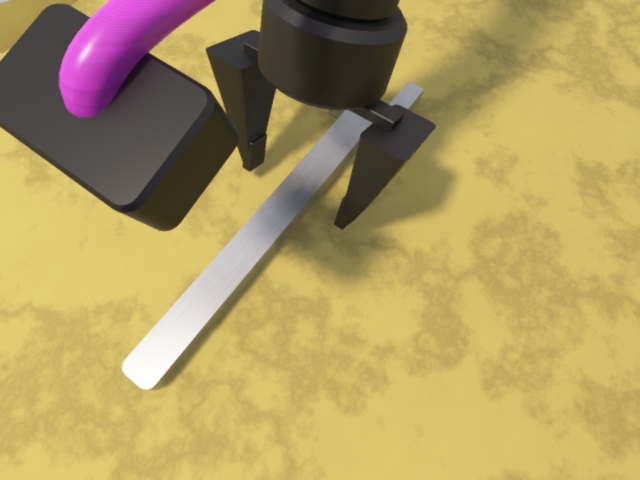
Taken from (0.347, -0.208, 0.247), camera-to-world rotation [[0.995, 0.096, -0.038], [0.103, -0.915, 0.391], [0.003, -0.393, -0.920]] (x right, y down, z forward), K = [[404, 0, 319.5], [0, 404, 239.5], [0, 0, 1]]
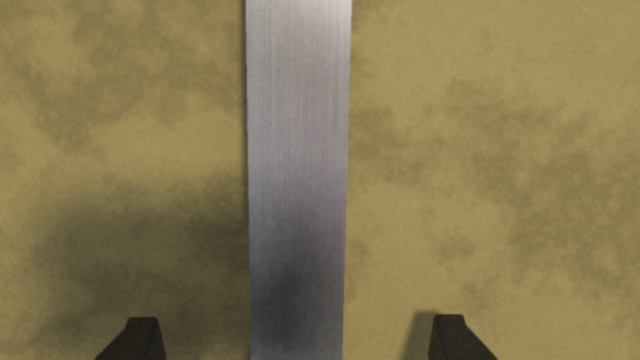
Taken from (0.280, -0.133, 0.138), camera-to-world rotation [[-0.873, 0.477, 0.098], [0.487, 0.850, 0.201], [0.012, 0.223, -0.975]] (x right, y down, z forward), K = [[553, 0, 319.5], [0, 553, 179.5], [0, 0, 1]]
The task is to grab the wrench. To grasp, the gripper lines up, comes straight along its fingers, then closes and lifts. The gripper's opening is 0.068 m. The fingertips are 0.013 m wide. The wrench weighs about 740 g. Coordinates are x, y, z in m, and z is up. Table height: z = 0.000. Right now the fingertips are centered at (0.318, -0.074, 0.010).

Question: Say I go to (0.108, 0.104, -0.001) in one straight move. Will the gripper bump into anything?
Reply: Yes.
